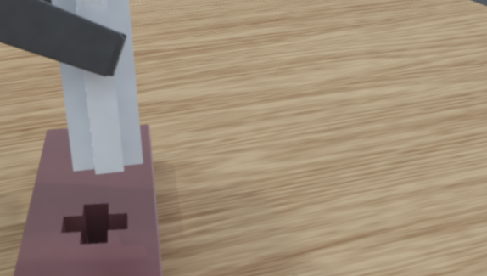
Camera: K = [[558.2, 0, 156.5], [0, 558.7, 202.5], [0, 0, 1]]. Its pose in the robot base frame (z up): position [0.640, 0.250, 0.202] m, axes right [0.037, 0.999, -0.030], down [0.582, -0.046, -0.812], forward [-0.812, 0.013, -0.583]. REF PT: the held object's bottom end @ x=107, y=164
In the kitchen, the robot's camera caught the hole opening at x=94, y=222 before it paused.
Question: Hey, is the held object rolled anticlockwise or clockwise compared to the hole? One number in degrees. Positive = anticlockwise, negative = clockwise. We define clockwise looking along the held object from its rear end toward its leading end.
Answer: 6

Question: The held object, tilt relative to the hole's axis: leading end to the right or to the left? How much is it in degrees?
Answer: 0°

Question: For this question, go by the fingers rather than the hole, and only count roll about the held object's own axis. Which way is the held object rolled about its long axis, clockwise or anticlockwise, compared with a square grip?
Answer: anticlockwise

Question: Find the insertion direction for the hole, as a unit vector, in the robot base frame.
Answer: [0.00, 0.00, -1.00]

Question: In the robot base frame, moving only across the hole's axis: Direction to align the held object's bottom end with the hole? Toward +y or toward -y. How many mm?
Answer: -y, 5.7 mm

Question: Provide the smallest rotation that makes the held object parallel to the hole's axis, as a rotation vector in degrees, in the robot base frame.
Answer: [-2, 17, 0]

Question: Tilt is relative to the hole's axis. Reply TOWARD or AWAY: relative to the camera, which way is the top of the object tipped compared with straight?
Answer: AWAY

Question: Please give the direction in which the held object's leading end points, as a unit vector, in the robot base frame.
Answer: [0.29, 0.04, -0.96]

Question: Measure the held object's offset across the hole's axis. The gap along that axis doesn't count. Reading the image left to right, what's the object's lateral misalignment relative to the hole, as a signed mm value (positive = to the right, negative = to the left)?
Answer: +5.6 mm

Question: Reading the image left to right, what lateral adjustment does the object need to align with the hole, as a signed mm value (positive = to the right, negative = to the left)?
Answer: -5.6 mm

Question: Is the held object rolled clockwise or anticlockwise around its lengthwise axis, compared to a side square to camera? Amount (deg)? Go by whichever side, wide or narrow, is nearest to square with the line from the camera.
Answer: anticlockwise, 2°

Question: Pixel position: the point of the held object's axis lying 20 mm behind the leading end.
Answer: x=100, y=94

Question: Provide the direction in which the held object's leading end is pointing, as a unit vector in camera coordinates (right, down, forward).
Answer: [0.08, 0.94, 0.32]

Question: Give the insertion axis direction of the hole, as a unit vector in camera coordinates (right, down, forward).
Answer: [0.03, 0.81, 0.58]

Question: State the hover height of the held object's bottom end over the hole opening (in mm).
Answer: 21.1 mm

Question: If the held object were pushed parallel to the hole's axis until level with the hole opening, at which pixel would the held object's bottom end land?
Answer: x=113, y=222
